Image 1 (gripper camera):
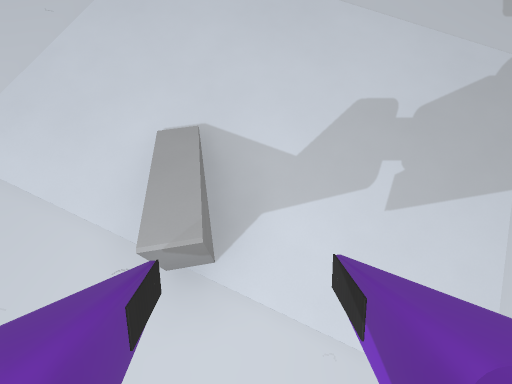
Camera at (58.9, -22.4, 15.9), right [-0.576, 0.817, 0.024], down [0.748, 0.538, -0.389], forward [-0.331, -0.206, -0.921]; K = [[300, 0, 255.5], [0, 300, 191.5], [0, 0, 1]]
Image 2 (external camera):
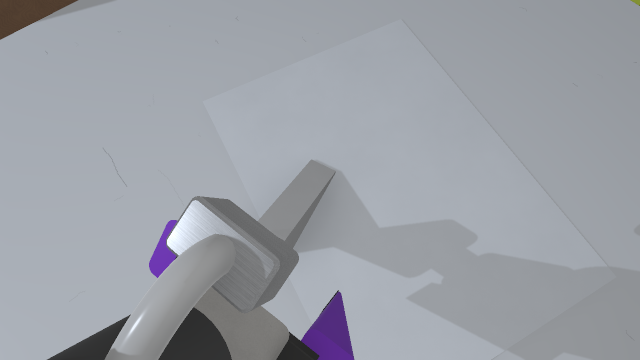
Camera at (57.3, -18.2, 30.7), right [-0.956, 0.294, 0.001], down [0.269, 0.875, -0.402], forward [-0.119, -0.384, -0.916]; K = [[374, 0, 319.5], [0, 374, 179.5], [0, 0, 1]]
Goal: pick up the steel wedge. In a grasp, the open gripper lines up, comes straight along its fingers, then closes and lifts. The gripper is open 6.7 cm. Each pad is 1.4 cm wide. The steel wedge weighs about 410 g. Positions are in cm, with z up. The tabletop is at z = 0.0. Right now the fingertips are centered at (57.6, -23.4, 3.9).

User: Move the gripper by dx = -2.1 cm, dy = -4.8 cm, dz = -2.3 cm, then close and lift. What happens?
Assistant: It's held firmly, and lifts cleanly.

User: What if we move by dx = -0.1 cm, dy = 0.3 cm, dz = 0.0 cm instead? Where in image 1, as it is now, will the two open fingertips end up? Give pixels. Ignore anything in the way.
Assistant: (167, 277) and (339, 272)

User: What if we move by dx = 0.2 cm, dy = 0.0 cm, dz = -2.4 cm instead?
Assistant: (172, 286) and (317, 281)

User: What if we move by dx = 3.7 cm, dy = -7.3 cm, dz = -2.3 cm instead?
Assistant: (1, 257) and (147, 252)

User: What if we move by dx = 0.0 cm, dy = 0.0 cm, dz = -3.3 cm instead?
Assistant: (178, 285) and (315, 280)

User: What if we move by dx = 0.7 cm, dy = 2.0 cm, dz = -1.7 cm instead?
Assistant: (195, 324) and (354, 317)

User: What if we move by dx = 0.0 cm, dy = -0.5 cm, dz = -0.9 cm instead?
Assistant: (157, 272) and (317, 267)
